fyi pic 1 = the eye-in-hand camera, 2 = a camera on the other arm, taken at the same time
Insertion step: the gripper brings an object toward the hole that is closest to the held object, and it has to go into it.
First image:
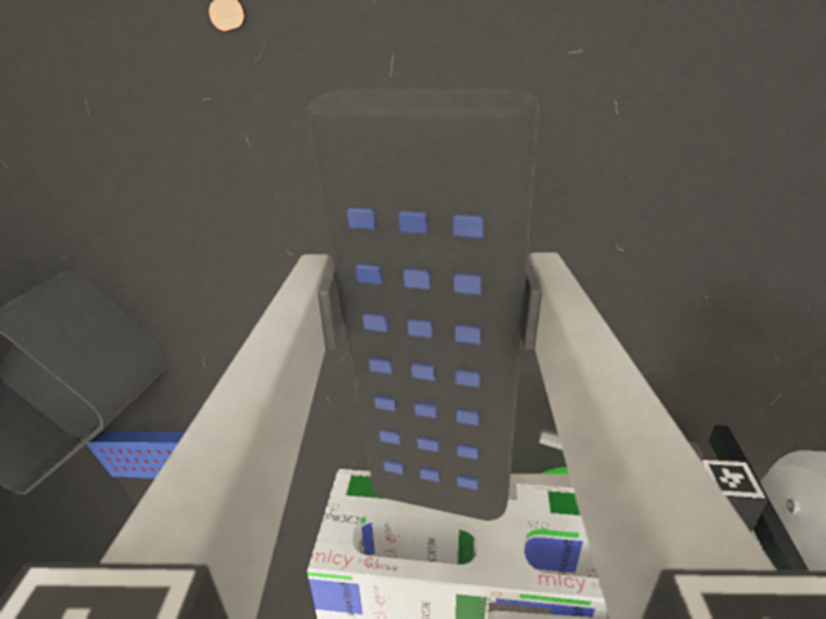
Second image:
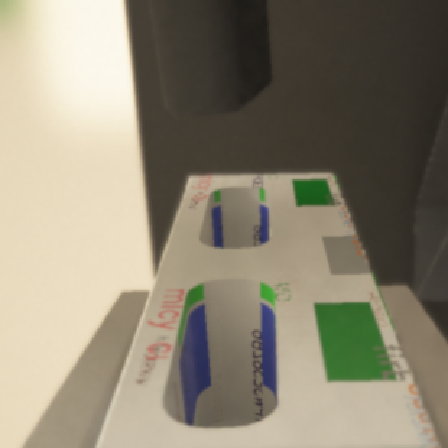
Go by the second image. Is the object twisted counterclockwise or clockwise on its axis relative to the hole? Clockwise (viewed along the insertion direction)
clockwise

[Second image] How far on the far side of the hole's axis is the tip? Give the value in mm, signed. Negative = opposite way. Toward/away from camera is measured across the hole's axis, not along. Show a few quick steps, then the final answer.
The second image: tip at (225, 99), hole at (237, 213)
The first image: tip at (439, 490), hole at (415, 538)
Let g be the gap along the axis, d the offset away from the second image's camera, and s the offset to the right in the second image
s ≈ -1.4 mm
In the second image it looks 21.6 mm out along the axis: 0.94 g + 0.33 d = 21.6
In the first image it looks 7.3 mm across the axis (right is positive): -1.0 d + 0.09 s = 7.3
Solving: g = 25.6 mm, d = -7.4 mm
Answer: -7.4

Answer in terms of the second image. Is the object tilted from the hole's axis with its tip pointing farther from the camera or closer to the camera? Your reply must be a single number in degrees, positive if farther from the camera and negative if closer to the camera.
-2

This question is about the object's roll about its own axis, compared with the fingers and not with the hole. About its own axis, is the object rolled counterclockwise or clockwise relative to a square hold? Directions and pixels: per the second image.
clockwise
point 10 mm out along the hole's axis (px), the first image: (414, 518)
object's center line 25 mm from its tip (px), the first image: (436, 432)
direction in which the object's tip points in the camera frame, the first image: [0.06, 0.81, 0.58]
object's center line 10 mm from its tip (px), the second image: (219, 40)
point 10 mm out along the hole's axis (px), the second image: (235, 169)
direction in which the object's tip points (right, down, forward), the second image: [0.08, 0.86, 0.51]
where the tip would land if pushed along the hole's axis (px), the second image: (231, 225)
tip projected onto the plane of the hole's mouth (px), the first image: (438, 543)

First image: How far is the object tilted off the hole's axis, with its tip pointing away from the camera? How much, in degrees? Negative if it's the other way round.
3

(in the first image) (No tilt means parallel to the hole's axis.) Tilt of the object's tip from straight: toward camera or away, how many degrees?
Away, 3°

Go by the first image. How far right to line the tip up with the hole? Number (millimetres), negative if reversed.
-7.4

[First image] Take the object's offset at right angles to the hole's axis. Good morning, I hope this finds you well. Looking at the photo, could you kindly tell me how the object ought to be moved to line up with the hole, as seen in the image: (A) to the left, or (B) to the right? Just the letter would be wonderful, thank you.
A
